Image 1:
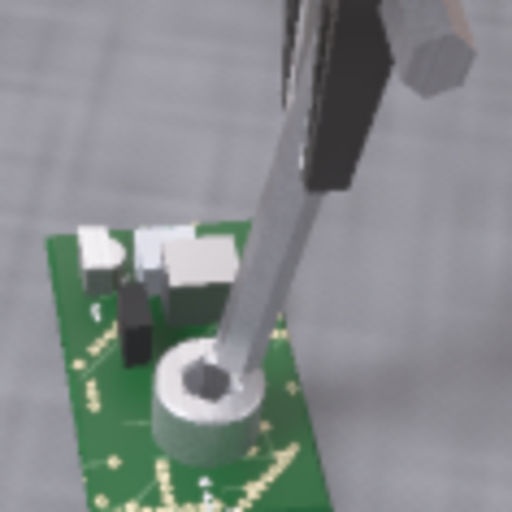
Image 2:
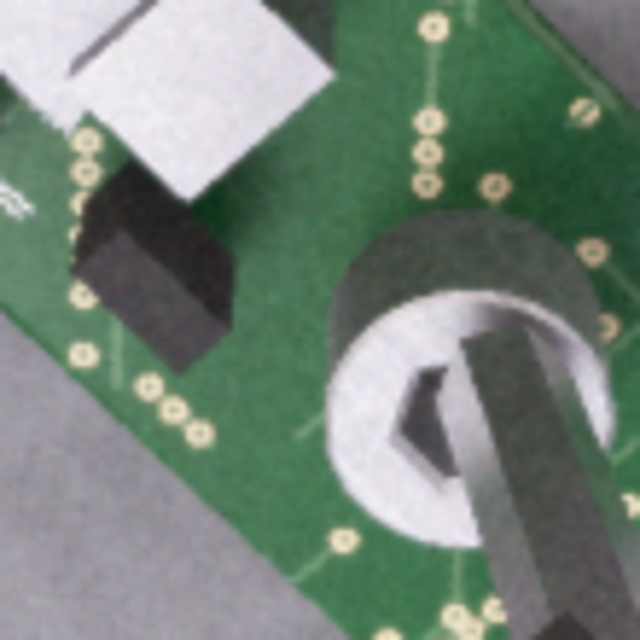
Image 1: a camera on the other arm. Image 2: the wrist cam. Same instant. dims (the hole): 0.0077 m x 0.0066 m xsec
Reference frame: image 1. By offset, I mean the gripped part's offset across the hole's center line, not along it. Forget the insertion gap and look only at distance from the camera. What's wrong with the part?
Too far from the camera.
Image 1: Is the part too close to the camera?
No.
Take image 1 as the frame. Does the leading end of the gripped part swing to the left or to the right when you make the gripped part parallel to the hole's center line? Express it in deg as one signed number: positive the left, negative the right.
-8.0
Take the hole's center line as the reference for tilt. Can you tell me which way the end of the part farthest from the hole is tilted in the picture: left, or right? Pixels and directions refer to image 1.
Right
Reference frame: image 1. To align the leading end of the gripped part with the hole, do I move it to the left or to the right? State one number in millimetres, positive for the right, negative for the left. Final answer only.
-3
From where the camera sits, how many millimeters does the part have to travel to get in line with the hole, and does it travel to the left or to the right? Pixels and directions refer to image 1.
3 mm, to the left
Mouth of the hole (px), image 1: [210, 378]
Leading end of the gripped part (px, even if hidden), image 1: [235, 359]
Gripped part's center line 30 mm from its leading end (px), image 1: [296, 184]
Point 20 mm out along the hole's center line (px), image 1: [224, 267]
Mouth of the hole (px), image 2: [469, 424]
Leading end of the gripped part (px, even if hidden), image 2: [501, 380]
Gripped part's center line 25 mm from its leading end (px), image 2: [592, 630]
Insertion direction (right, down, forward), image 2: [0.00, -0.27, 0.96]
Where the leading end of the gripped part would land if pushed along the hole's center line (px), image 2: [500, 363]
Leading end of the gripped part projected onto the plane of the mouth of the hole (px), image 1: [234, 367]
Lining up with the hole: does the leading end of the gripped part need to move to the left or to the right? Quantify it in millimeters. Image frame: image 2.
Left, 2 mm
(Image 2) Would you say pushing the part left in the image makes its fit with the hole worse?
No
